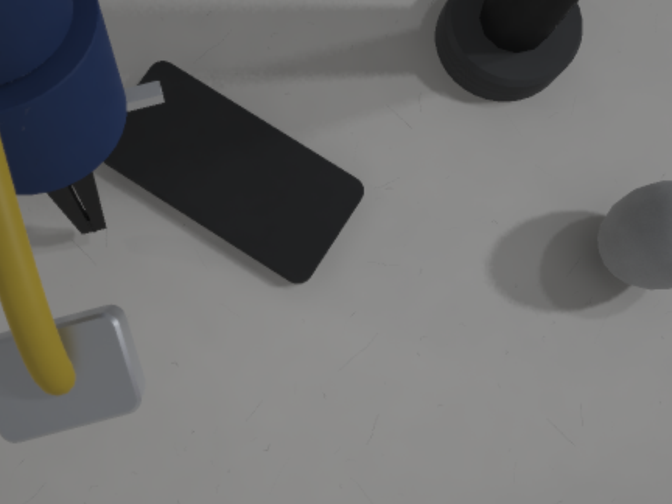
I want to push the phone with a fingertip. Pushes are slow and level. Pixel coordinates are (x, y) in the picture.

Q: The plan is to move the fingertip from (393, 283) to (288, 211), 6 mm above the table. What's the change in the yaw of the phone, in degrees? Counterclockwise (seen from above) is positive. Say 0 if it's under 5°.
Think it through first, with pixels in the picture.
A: In the picture, it goes mostly left.
The center of mass is at (229, 171).
The push's line passes through the center of mass.
Pushing left, through the center of mass, slides it with almost no turn.
Answer: 0
